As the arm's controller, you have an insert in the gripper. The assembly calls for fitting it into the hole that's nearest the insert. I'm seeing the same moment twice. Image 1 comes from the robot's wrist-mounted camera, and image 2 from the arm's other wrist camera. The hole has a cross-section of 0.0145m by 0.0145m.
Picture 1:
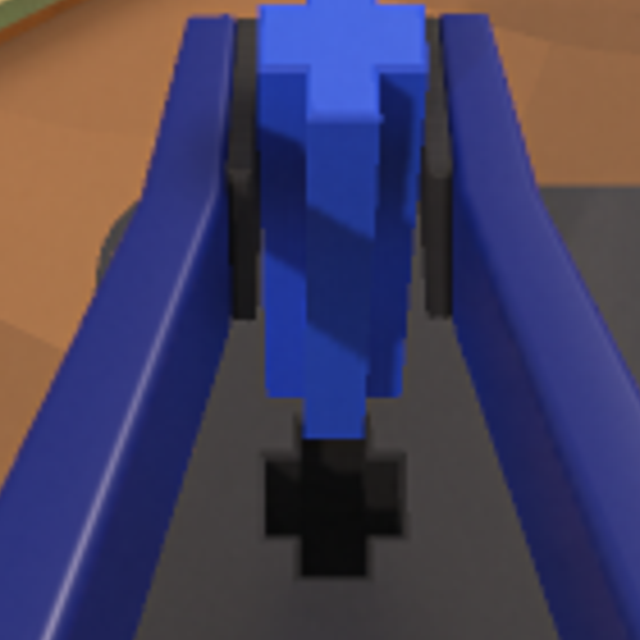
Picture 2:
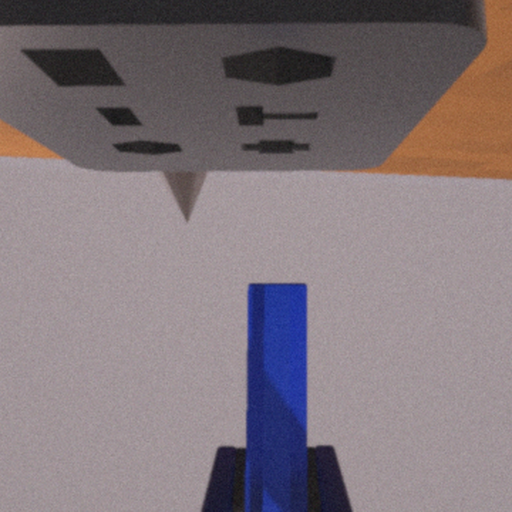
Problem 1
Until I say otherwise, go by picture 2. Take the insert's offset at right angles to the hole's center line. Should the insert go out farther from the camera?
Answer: No

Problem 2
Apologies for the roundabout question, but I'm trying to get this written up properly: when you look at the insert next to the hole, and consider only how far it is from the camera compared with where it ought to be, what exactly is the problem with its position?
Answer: It's too far from the camera

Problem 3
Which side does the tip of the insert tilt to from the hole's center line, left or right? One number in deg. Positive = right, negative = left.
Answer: +1
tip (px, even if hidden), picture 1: (333, 367)
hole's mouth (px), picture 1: (332, 495)
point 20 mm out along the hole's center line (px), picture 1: (332, 420)
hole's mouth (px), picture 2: (276, 147)
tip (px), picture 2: (277, 283)
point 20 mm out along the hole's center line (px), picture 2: (277, 236)
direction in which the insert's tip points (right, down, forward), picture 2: [0.01, -0.99, 0.16]
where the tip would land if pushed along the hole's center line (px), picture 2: (276, 148)
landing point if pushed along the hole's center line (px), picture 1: (333, 486)
